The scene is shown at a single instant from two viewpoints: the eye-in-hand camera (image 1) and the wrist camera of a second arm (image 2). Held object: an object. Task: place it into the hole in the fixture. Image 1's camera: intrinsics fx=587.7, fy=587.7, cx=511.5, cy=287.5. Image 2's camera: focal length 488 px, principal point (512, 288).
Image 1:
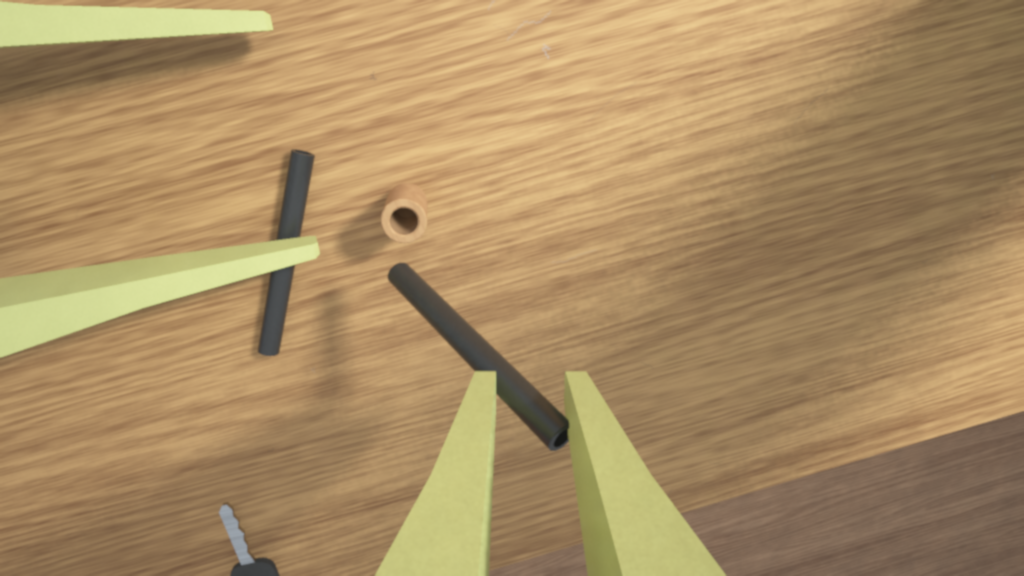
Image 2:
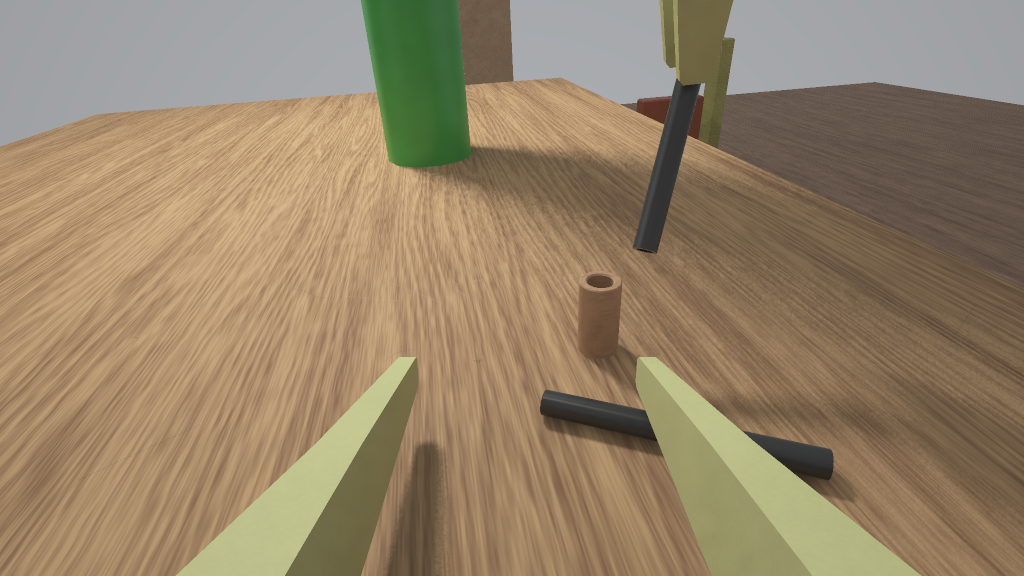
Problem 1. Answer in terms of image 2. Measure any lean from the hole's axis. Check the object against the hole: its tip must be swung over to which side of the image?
Right

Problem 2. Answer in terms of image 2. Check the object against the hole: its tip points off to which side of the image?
Left

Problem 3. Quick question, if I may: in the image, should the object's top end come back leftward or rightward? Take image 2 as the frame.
It should come back 10° leftward.

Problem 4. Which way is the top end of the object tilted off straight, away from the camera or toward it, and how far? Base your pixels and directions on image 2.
Away from the camera, 33 degrees

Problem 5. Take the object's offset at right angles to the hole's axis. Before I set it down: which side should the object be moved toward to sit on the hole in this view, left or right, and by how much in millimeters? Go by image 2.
Left, 13.4 millimeters

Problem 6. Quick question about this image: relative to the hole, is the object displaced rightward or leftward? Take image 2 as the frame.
It's displaced rightward.
